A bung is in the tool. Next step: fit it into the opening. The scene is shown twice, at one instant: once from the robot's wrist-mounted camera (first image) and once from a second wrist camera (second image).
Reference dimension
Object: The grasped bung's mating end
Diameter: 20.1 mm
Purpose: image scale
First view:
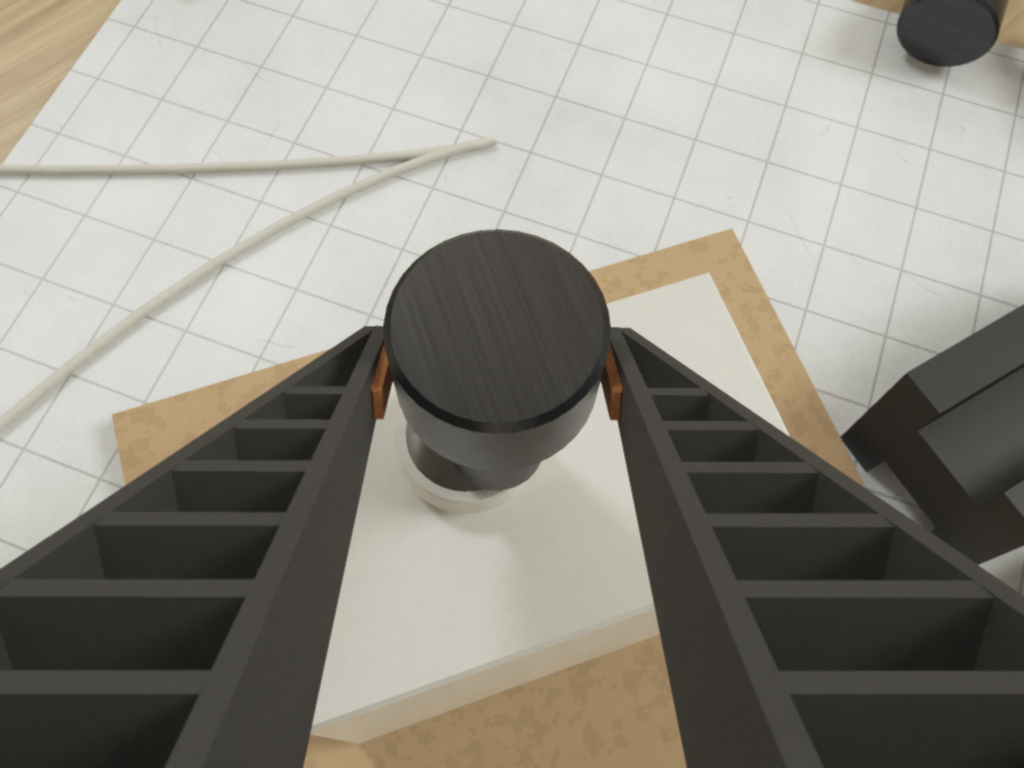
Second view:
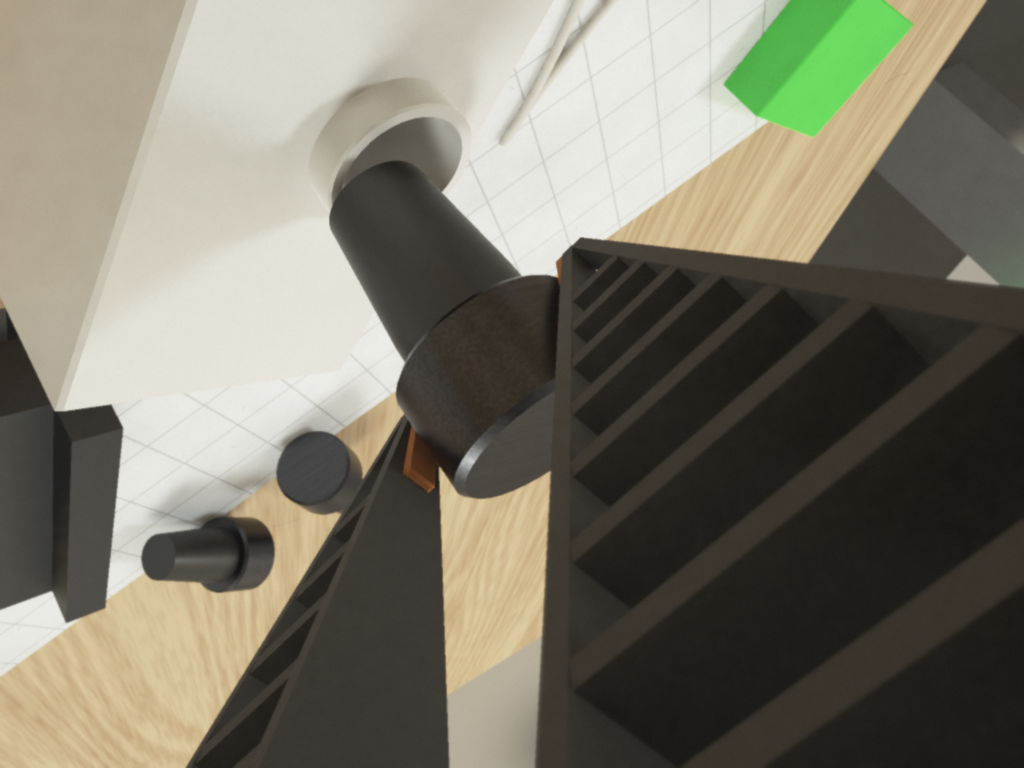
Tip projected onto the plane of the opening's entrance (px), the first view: (496,448)
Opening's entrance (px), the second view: (403,174)
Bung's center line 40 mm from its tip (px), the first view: (497,341)
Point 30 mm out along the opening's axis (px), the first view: (460,360)
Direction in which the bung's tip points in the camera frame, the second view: [-0.55, -0.74, 0.39]
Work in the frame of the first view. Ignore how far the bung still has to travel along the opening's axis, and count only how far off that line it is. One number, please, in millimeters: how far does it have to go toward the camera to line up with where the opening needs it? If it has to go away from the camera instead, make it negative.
-3.1 mm
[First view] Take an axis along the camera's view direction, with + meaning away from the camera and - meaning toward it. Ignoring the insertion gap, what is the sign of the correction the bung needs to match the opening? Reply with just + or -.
+
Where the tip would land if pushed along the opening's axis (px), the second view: (370,193)
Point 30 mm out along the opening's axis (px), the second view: (513,316)
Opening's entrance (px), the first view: (466,432)
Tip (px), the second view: (377,203)
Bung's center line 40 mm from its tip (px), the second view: (527,405)
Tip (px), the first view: (496,444)
